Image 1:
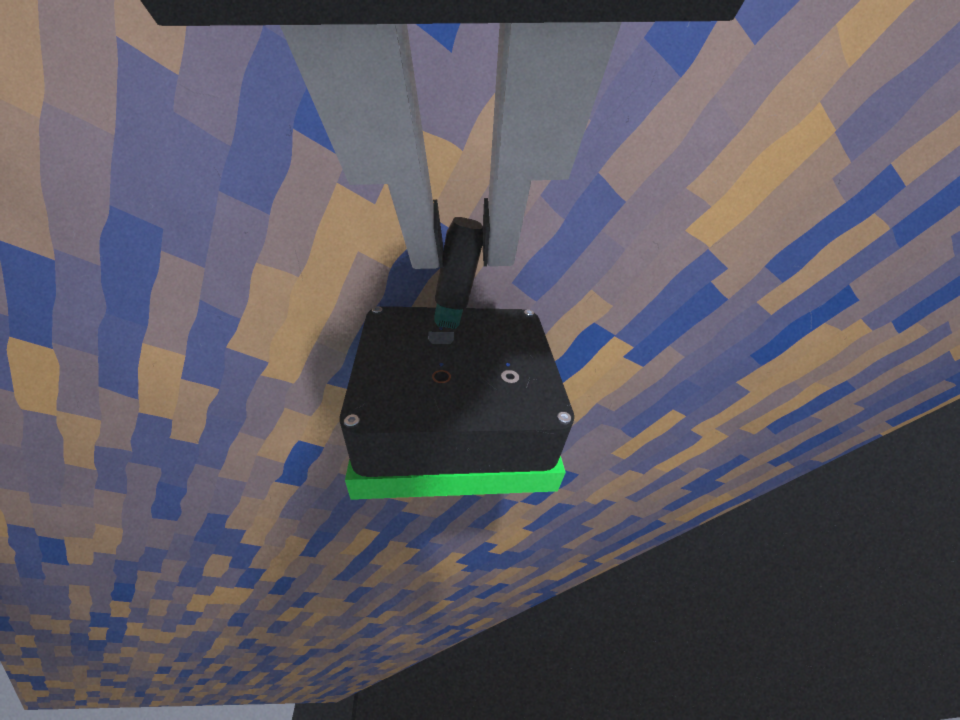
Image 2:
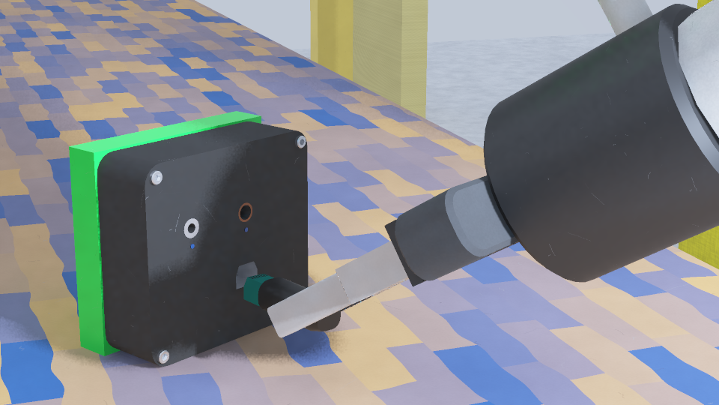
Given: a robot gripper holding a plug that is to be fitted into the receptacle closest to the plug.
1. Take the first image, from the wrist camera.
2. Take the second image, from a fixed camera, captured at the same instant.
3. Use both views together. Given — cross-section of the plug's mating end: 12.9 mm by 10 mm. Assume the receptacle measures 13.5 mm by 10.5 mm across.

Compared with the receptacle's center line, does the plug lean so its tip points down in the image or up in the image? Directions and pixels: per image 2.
Up

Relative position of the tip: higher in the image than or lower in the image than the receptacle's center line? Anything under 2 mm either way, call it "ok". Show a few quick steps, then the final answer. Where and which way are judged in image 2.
Tip at (255, 285), receptacle at (246, 274)
Gap along the axis ≈ 8.1 mm
Pushed straight in, it lands at (242, 281)
Its miss has a component of 8.1 px down in the image
Scale that way ≈ 2.22 px/mm
Offset = 8.1 / 2.22 = 3.6 mm
Answer: Lower

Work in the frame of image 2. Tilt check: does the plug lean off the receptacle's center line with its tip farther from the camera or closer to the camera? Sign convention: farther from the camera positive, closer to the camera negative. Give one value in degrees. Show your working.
Tip at (255, 285)
50 mm back along its center line: (325, 316)
If it were straight, that would be at (338, 312)
The difference has a component of 10.0 px closer to the camera
At about 1.47 px/mm, that's 10.0 / 1.47 = 6.8 mm
Its tail end leans asin(6.8 / 50) = 8° that way, so its tip points farther from the camera
Answer: 8

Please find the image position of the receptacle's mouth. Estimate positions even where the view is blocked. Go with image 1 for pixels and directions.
(441, 337)

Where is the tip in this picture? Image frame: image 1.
(446, 322)

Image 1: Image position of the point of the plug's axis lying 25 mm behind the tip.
(455, 279)

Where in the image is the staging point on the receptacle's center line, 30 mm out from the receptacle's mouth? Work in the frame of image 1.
(441, 287)

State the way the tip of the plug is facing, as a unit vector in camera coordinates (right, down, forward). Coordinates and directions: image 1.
[-0.23, 0.74, 0.63]

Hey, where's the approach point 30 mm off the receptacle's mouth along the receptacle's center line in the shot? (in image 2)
(294, 289)

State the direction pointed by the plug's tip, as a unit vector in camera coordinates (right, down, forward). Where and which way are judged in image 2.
[-0.65, -0.21, 0.73]

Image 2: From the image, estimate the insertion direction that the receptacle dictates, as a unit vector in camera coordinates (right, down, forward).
[-0.76, -0.18, 0.62]

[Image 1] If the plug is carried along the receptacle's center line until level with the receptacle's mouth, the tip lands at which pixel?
(446, 334)
